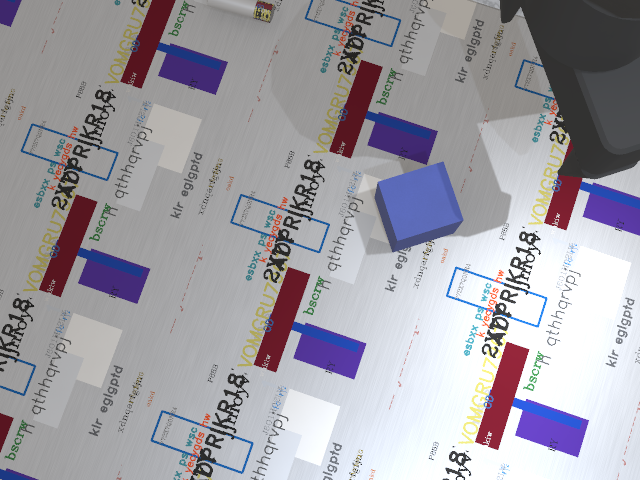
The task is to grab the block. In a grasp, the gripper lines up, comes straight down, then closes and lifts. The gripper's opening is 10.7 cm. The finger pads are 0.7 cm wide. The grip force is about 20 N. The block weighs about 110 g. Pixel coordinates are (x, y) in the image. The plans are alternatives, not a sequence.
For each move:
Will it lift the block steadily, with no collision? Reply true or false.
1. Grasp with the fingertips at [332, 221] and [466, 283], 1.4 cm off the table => false
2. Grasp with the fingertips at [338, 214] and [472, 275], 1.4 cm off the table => false
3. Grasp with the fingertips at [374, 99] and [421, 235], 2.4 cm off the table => false
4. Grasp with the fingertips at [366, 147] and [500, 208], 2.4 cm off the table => false
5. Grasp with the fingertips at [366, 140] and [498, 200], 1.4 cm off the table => false
